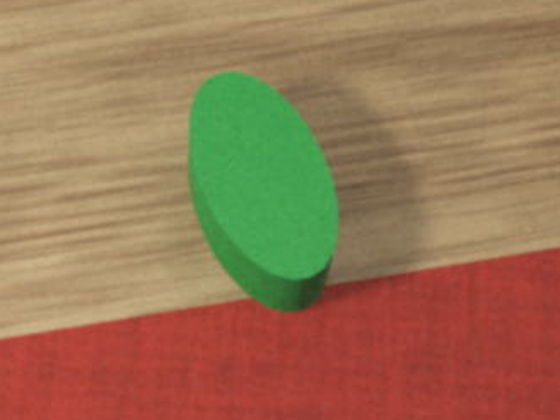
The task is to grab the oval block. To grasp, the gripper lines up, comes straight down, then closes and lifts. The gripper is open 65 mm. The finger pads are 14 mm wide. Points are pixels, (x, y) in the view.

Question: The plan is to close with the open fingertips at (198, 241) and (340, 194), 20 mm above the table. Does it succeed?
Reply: Yes.
